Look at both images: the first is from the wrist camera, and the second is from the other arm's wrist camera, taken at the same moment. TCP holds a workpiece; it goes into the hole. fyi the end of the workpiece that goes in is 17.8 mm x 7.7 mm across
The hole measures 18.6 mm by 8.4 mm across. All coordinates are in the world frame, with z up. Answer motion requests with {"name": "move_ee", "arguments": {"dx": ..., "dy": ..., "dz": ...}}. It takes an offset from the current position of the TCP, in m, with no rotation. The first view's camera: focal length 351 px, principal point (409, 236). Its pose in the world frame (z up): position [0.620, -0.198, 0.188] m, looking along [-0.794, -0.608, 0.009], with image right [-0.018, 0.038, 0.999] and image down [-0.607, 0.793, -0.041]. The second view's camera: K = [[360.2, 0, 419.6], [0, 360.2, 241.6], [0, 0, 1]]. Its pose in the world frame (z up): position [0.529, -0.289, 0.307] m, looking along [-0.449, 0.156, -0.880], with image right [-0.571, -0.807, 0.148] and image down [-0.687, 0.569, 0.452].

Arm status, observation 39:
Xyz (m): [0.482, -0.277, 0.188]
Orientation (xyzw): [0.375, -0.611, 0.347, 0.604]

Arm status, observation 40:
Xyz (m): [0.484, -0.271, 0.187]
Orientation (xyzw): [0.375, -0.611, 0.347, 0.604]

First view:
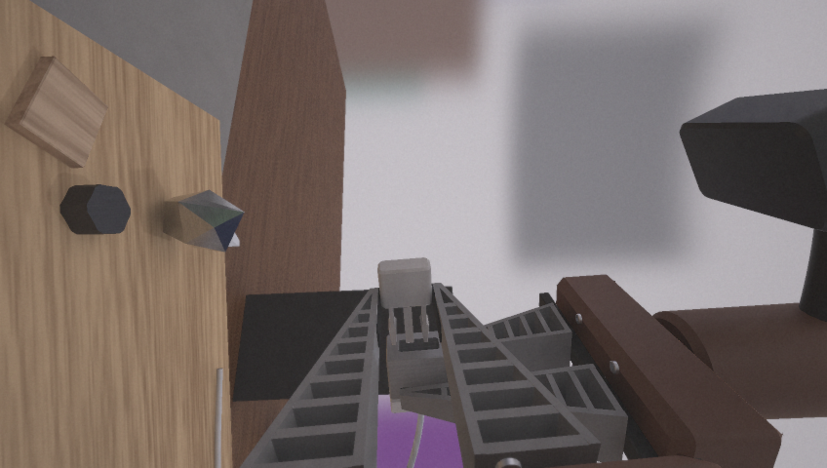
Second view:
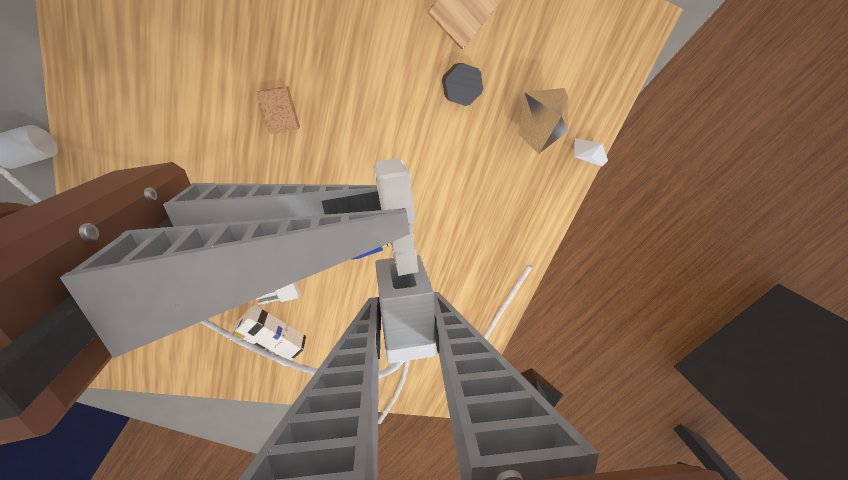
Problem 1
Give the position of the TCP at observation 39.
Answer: [0.482, -0.277, 0.188]
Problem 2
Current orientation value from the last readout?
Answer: [0.375, -0.611, 0.347, 0.604]
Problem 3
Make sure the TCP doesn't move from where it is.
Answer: {"name": "move_ee", "arguments": {"dx": 0.000, "dy": 0.000, "dz": 0.000}}
